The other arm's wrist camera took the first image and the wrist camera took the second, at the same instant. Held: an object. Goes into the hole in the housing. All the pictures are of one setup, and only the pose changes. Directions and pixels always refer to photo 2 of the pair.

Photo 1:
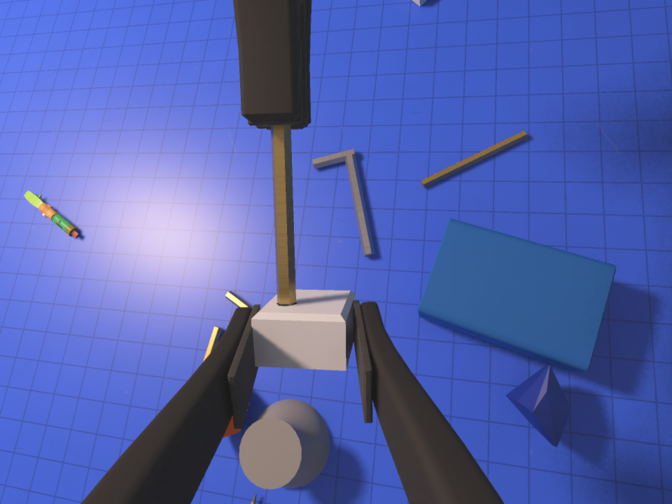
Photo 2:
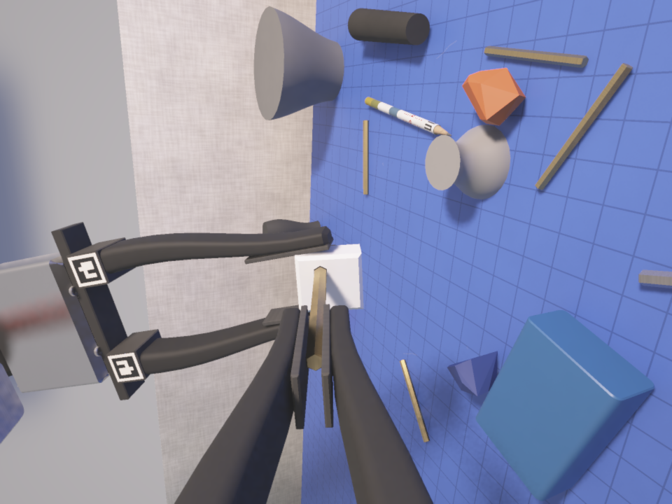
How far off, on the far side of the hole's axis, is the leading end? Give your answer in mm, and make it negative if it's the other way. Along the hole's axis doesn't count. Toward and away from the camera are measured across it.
0.0
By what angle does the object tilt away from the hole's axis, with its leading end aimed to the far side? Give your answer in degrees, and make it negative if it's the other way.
0
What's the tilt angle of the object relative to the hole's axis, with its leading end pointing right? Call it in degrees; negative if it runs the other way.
0

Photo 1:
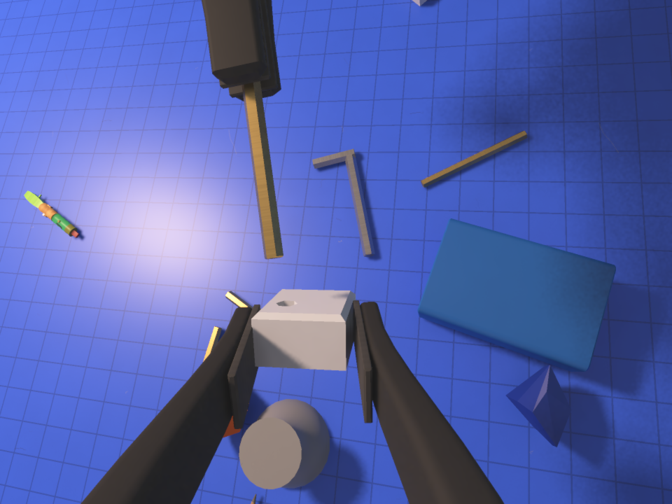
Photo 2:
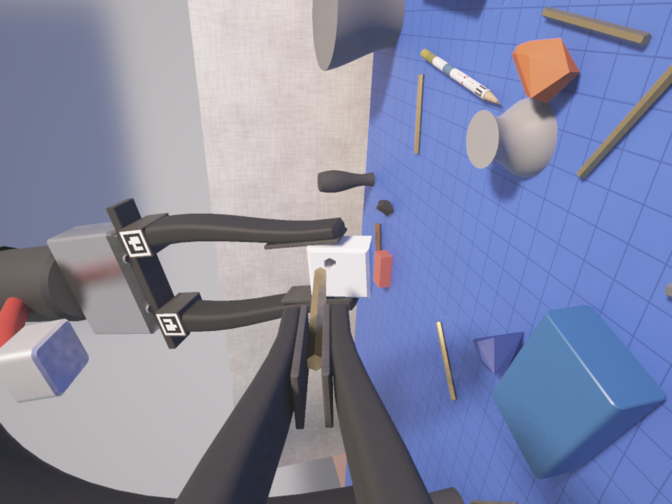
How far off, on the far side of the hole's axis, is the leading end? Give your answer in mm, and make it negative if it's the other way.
-2.2
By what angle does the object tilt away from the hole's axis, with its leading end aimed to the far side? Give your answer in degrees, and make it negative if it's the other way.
+12
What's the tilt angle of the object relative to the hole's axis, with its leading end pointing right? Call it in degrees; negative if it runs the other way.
-6

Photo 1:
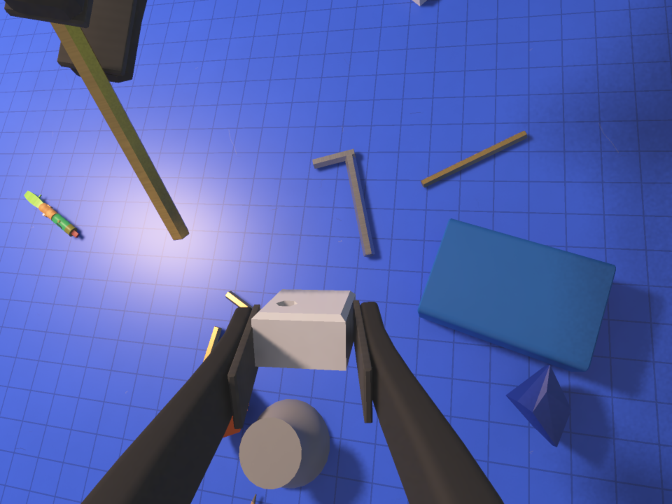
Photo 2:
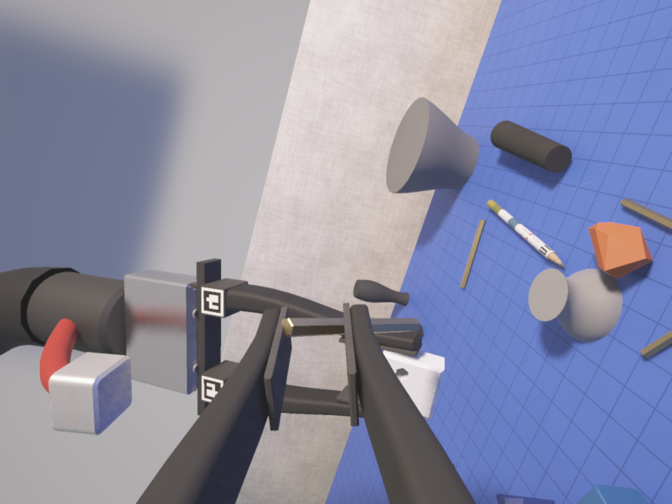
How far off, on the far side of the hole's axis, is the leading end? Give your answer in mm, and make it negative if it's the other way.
-33.1
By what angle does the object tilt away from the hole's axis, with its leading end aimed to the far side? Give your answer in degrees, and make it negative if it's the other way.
+10
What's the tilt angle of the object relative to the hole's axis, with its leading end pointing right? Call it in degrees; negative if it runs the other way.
+29

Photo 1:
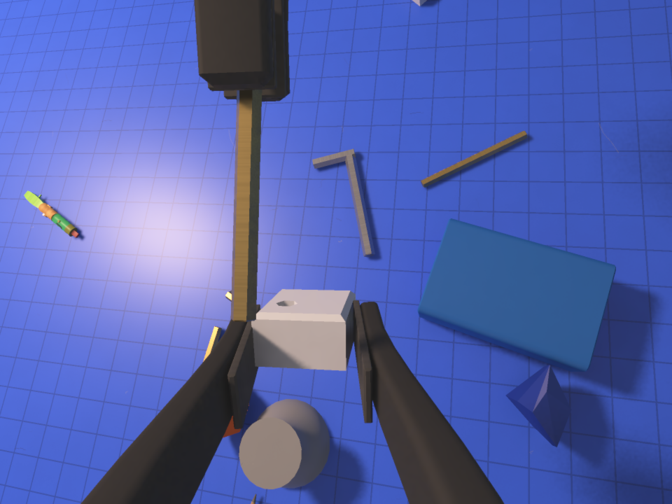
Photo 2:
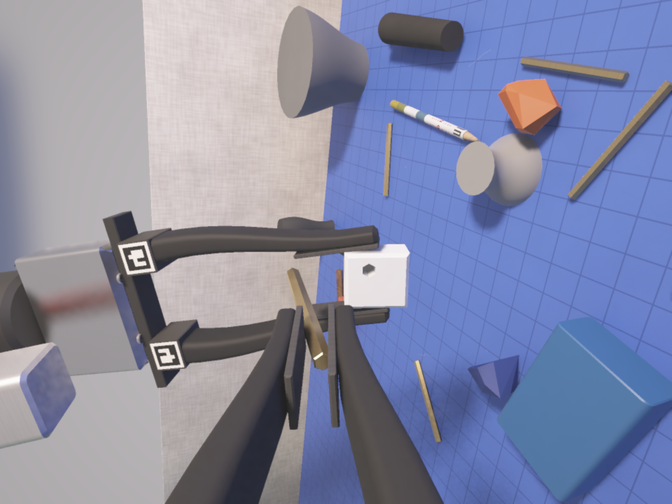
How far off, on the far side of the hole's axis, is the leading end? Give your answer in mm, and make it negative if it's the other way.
-1.1
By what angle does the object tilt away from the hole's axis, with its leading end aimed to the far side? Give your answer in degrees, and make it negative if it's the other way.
0
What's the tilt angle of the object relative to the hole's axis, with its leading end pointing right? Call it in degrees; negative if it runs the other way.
-11

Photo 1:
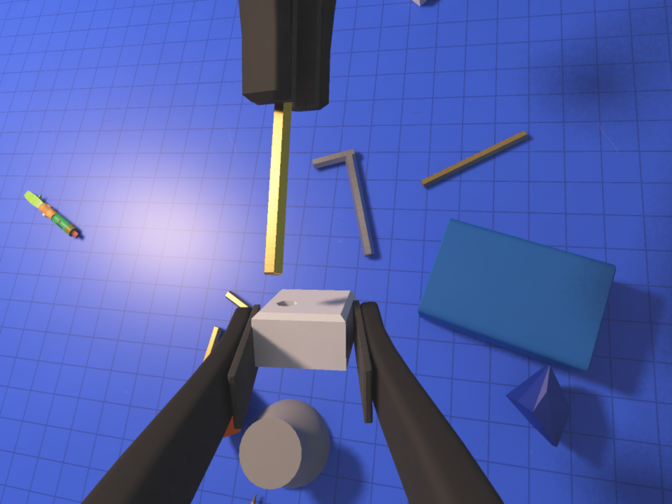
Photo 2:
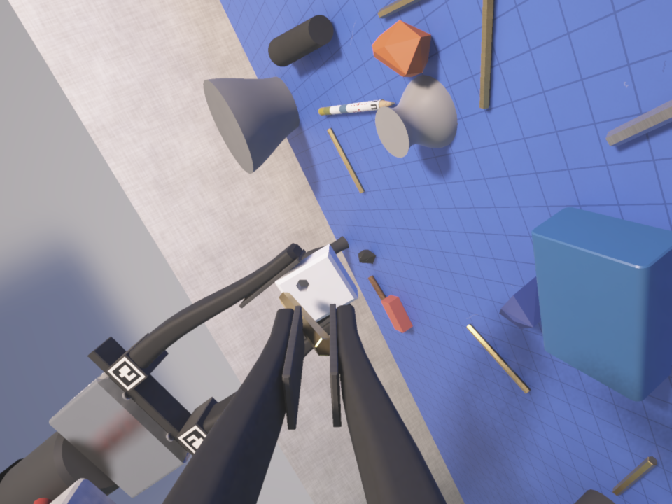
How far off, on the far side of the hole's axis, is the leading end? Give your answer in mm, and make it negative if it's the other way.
+4.1
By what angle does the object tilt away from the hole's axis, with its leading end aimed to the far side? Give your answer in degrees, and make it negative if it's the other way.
+14
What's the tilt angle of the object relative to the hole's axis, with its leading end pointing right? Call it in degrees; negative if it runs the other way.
-12
